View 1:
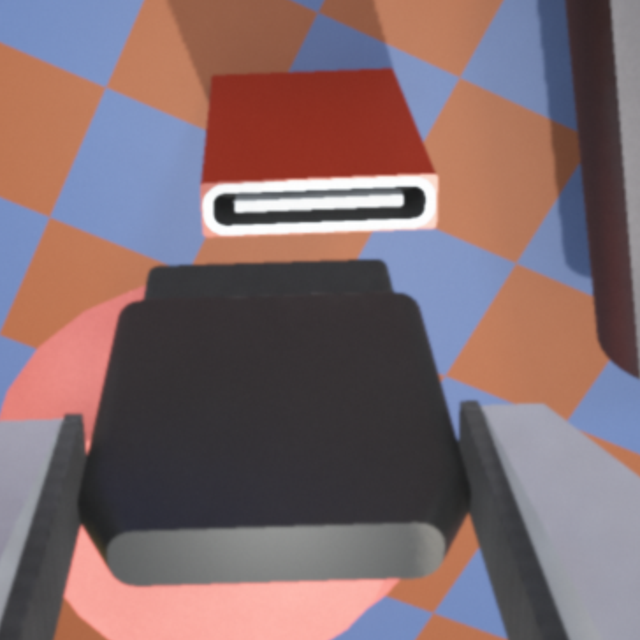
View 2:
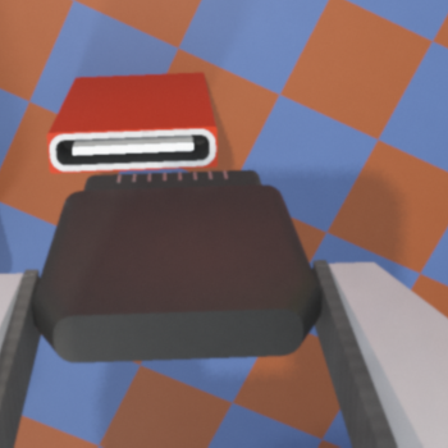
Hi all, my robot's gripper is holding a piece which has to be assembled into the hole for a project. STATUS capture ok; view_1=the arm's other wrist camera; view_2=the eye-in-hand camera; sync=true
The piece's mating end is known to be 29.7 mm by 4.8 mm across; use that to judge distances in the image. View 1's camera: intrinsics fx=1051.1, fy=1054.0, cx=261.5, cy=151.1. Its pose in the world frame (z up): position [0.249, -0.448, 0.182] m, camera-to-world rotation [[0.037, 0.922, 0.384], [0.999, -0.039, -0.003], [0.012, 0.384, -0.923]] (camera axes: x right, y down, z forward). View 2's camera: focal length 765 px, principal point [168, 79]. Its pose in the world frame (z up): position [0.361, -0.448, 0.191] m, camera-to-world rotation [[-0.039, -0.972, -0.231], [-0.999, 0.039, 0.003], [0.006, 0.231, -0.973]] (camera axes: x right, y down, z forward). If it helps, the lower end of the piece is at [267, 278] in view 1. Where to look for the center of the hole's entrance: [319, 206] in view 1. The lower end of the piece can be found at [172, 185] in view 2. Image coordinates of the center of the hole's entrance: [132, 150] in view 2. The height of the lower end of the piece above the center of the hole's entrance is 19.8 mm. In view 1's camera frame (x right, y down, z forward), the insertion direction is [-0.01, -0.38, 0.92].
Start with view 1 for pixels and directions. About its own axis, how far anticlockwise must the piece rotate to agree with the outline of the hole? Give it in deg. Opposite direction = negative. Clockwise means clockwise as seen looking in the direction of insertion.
0
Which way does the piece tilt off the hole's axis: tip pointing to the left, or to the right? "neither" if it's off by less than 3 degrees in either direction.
neither
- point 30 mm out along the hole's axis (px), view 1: [335, 319]
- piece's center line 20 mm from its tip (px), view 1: [270, 371]
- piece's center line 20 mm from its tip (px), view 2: [174, 235]
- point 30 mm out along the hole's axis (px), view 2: [125, 211]
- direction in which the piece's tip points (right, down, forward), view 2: [-0.01, -0.23, 0.97]
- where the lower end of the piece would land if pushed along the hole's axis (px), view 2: [171, 148]
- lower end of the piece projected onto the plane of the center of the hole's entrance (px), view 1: [265, 208]
